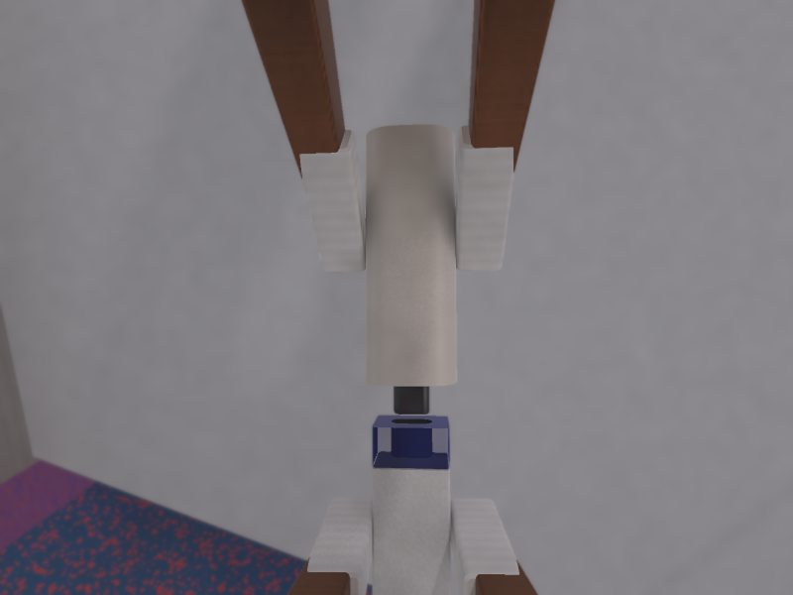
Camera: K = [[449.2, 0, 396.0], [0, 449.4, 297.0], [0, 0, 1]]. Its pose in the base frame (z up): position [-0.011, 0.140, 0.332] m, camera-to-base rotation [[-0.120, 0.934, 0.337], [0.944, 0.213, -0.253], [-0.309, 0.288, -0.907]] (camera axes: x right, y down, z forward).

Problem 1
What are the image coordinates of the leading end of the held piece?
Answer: (411, 412)
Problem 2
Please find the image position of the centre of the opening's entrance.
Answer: (411, 421)
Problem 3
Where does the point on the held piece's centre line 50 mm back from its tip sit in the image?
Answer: (410, 175)
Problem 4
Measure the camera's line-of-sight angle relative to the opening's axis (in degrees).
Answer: 76.8°
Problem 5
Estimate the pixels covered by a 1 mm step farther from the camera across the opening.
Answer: 1.1
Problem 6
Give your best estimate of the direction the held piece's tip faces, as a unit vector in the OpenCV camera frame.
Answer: [0.00, 1.00, -0.04]
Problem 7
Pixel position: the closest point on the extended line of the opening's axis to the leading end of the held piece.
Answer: (411, 412)
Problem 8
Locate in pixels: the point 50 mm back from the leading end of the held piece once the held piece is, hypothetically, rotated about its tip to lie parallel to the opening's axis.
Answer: (410, 175)
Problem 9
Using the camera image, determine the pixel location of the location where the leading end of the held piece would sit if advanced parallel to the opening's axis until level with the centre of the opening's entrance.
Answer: (411, 421)
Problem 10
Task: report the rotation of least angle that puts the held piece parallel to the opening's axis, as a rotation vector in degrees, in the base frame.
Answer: [0, 0, 0]
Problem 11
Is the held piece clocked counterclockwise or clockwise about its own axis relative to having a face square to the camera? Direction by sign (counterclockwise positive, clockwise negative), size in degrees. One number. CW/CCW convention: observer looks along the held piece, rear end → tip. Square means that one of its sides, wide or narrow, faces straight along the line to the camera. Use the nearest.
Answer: -2.7
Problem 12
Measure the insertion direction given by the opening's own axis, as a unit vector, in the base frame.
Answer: [0.92, 0.23, 0.32]
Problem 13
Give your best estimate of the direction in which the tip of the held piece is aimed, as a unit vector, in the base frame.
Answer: [0.92, 0.23, 0.32]
